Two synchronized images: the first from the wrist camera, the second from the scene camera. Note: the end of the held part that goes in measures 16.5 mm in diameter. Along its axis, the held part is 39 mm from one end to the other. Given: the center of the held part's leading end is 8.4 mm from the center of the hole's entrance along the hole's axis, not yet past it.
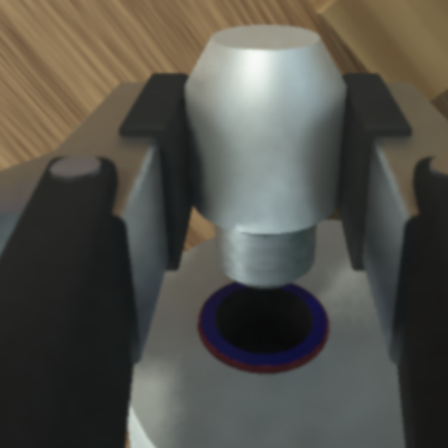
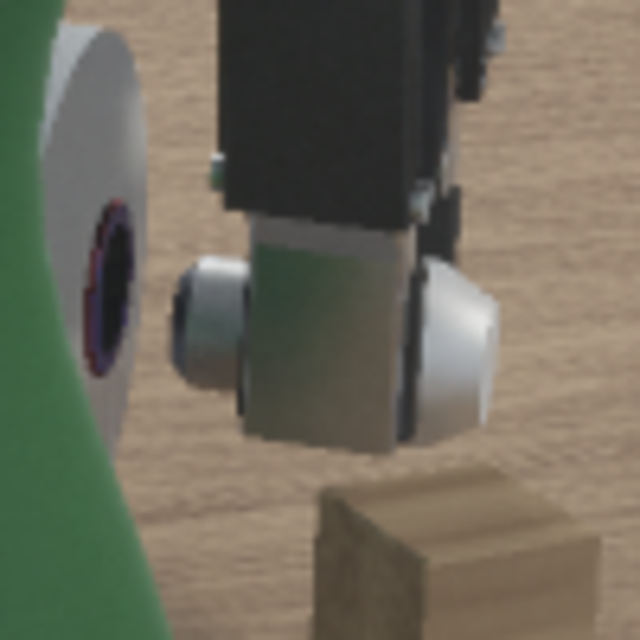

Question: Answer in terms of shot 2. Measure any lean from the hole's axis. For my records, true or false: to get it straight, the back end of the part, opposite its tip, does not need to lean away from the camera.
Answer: True
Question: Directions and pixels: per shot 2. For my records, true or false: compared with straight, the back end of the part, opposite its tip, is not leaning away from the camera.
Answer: False
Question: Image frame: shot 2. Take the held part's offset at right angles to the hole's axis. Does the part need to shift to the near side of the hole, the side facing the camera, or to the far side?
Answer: near
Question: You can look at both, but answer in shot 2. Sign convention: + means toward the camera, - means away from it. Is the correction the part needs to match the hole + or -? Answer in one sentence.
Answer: The correction is +.
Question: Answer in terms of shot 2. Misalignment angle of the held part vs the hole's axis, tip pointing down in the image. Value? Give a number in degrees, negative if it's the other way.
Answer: -0.6
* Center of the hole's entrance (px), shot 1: (263, 317)
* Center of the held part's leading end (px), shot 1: (265, 267)
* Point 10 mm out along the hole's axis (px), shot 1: (265, 270)
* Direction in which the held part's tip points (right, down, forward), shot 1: [0.00, 0.91, 0.42]
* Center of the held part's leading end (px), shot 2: (178, 318)
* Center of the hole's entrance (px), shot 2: (113, 289)
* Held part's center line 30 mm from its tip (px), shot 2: (415, 352)
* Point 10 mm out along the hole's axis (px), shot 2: (190, 299)
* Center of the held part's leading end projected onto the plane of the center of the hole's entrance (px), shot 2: (112, 310)
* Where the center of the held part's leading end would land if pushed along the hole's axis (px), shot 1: (263, 306)
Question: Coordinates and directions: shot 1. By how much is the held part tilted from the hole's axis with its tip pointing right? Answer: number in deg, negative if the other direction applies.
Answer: +2.0
